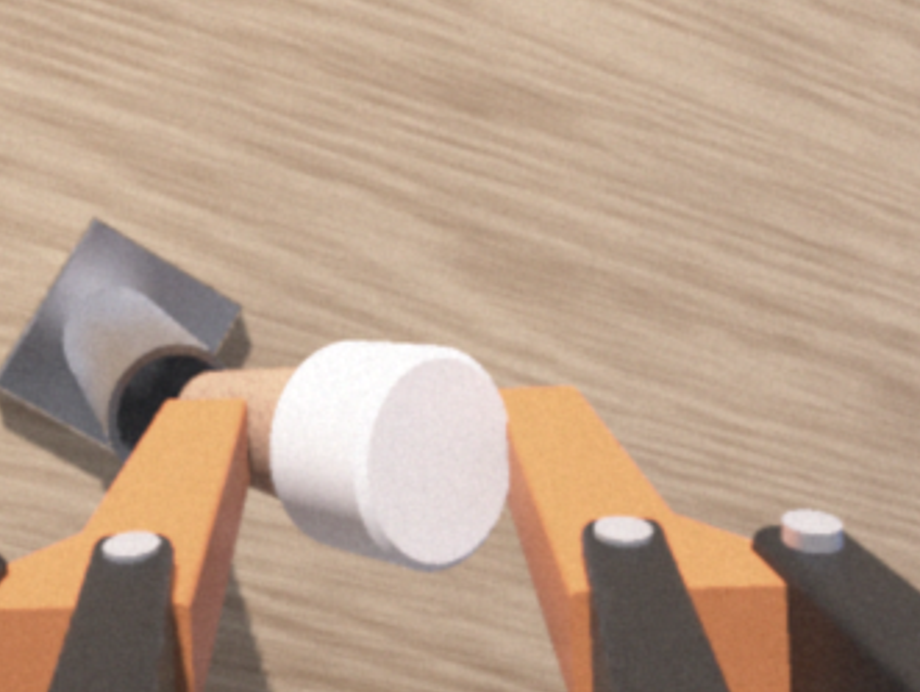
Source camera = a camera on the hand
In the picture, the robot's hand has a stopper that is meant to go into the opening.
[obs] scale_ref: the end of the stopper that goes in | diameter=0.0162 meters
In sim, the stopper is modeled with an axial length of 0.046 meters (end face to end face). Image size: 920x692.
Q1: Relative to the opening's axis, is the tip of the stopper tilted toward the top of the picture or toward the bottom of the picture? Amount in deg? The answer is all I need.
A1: Down, 6°
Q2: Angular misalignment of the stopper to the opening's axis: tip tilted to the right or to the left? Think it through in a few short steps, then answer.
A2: Tip at [213, 419]
30 mm back along its center line: [348, 442]
If it were straight, that would be at [268, 480]
The difference has a component of 84.0 px to the right
At about 8.4 px/mm, that's 84.0 / 8.4 = 10.0 mm
Its back end leans asin(10.0 / 30) = 19° that way, so its tip points to the left
Answer: Left
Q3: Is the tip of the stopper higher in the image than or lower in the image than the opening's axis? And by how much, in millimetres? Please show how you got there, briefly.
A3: Tip at [213, 419], opening at [175, 413]
Gap along the axis ≈ 14.4 mm
Pushed straight in, it lands at [192, 397]
Its miss has a component of 14.6 px toward the top of the picture
Scale that way ≈ 7.0 px/mm
Offset = 14.6 / 7.0 = 2.1 mm
Answer: Higher, 2.1 mm
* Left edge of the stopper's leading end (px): [173, 424]
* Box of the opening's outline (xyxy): [117, 354, 231, 473]
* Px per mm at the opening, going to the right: 6.8
